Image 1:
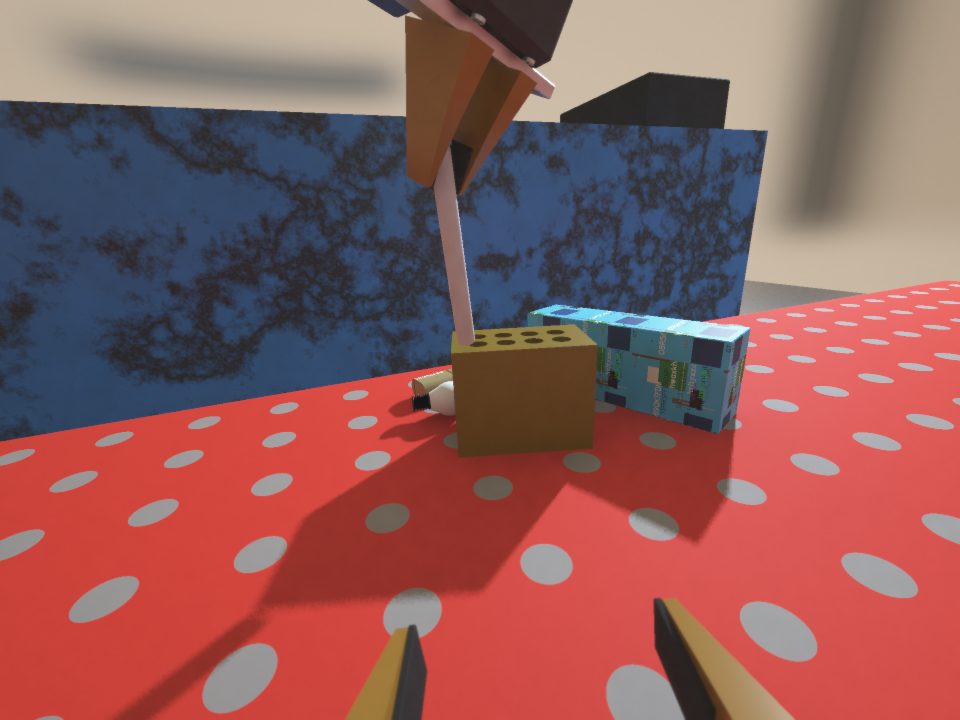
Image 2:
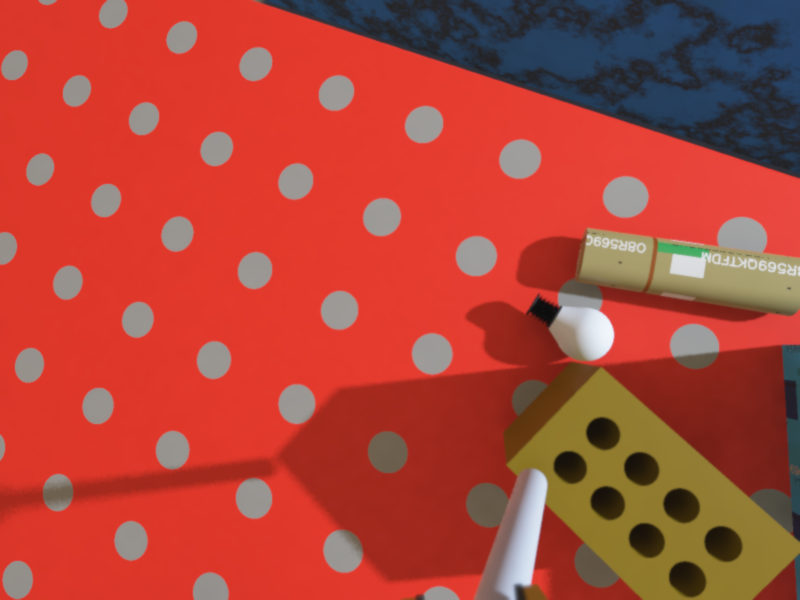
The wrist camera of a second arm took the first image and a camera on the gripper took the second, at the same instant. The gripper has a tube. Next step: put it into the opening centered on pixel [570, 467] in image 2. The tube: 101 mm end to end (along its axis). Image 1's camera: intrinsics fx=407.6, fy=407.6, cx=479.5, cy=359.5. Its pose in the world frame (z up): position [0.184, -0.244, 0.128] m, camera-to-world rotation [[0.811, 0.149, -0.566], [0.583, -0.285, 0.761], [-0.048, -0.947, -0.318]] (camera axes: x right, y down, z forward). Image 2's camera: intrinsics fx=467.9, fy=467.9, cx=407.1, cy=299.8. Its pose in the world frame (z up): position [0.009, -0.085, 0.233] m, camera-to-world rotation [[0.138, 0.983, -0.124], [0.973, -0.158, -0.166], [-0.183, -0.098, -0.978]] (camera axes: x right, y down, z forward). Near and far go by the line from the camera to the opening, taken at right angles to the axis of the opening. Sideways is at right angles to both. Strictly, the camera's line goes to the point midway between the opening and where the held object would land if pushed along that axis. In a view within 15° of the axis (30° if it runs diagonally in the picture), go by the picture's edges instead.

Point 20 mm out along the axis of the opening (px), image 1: (476, 309)
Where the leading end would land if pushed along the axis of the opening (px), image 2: (531, 477)
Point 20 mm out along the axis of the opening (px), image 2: (580, 484)
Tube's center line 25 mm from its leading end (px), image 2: (524, 512)

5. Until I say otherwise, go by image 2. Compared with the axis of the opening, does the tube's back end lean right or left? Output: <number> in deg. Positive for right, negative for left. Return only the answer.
-10.1

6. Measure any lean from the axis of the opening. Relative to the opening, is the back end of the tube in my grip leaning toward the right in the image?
No
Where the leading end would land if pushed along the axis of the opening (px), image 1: (466, 350)
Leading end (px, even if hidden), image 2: (532, 482)
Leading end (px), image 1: (466, 341)
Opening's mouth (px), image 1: (478, 344)

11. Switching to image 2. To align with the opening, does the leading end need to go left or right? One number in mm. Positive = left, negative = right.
-13

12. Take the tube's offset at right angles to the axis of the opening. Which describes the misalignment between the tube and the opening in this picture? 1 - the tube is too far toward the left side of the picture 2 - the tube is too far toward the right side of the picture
1

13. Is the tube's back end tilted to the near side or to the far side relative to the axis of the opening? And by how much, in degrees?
Near side, 0.1 degrees
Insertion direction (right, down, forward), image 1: [0.05, 0.95, 0.32]
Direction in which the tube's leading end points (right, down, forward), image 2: [0.34, 0.03, 0.94]
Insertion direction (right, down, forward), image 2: [0.18, 0.10, 0.98]
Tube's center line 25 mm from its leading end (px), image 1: (460, 297)
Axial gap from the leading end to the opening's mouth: 5 mm

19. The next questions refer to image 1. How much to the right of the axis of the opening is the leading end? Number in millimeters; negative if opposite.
-6

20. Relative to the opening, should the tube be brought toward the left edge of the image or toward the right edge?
It should be brought toward the right edge.
